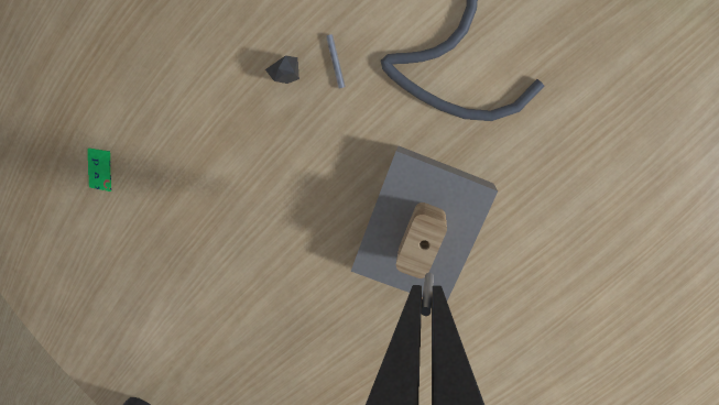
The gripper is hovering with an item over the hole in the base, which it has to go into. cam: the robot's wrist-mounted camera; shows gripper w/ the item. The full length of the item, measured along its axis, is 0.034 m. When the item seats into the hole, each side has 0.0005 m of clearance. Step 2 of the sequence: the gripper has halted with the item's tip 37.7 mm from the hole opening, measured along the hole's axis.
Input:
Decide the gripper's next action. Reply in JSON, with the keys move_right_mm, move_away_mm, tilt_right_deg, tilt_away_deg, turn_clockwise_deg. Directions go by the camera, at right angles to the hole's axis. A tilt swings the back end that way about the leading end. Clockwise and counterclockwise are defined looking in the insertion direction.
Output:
{"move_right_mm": -3.0, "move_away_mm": -1.5, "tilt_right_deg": 3, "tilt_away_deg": 0, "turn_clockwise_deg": 0}
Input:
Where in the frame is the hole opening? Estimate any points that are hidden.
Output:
(424, 245)
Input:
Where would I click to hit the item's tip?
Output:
(429, 276)
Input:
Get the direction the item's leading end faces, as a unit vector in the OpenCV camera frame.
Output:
[0.02, -0.27, 0.96]
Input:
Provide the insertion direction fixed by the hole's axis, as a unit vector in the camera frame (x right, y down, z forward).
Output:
[-0.02, -0.28, 0.96]
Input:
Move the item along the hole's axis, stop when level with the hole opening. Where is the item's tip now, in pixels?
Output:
(429, 247)
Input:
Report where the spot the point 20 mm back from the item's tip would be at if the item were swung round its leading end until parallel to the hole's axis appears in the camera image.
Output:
(429, 295)
